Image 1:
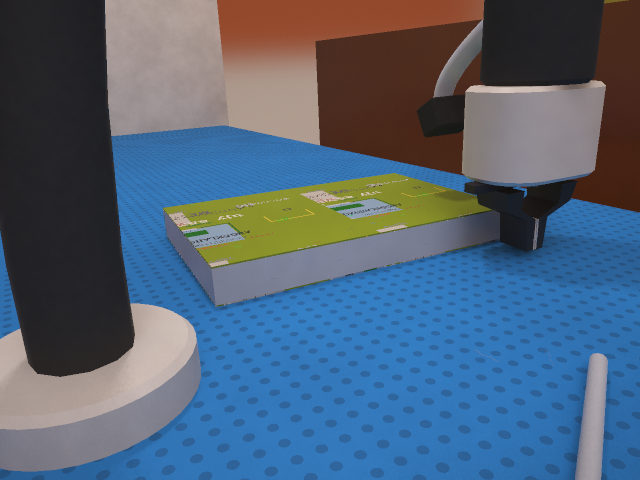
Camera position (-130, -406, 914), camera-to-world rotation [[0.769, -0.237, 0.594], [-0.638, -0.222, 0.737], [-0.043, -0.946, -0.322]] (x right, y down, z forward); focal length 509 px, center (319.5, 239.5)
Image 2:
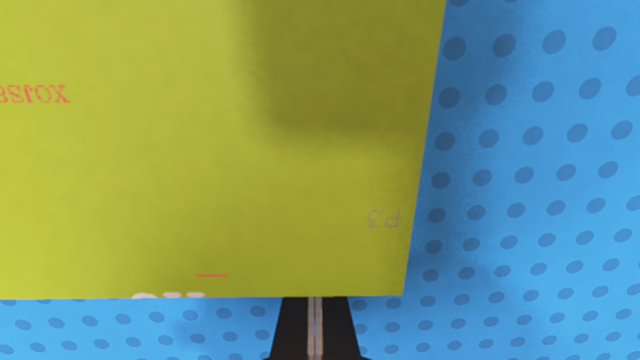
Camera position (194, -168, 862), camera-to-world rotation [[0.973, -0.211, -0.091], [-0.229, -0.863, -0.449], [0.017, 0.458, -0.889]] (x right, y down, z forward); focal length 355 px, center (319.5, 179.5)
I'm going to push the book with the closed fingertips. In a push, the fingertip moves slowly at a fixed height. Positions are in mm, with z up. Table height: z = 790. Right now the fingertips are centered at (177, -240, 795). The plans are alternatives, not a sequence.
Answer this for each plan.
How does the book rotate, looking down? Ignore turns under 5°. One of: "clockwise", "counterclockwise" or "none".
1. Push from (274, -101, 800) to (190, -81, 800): counterclockwise
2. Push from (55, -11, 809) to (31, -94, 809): counterclockwise
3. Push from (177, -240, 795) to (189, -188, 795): counterclockwise
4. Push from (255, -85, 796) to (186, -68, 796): counterclockwise
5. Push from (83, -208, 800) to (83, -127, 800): clockwise
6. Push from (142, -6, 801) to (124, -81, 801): none
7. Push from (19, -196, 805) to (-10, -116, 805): clockwise
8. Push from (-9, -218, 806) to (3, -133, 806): clockwise
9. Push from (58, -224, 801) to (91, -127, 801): clockwise
